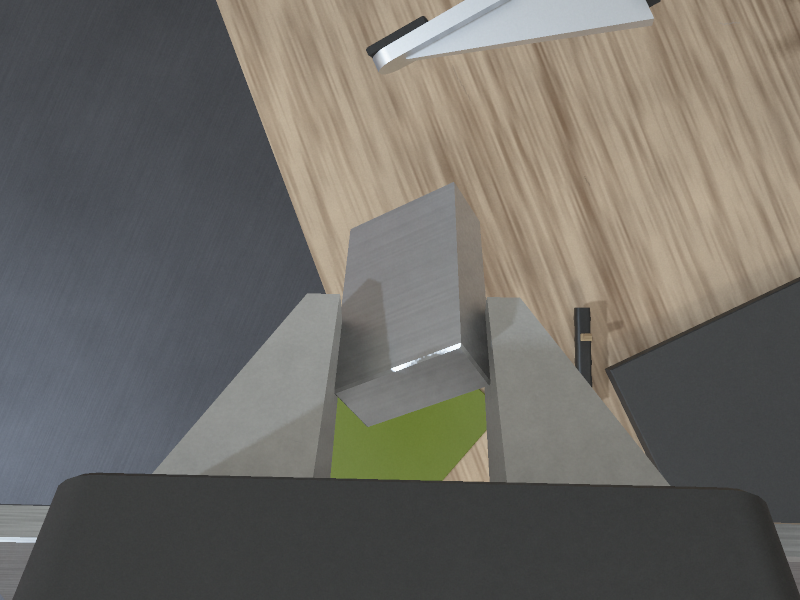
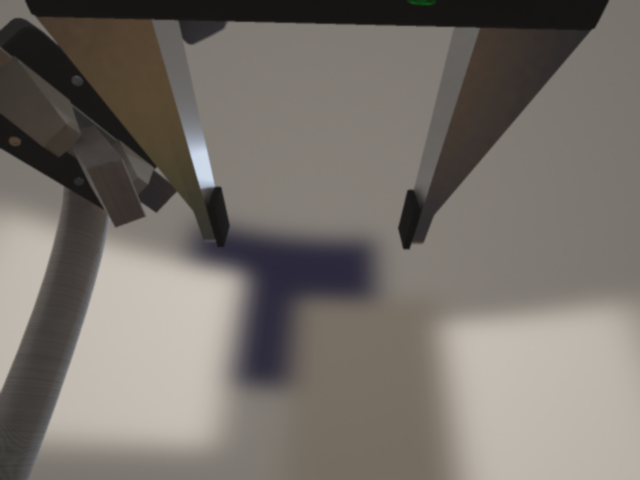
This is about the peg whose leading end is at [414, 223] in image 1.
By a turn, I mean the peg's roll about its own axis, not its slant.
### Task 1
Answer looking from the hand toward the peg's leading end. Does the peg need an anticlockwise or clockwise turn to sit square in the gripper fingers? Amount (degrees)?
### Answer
Clockwise, 30.5 deg

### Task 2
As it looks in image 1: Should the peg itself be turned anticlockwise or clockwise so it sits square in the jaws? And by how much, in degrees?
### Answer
Clockwise, 30.5 deg

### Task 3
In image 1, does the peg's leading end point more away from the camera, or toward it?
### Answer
Away
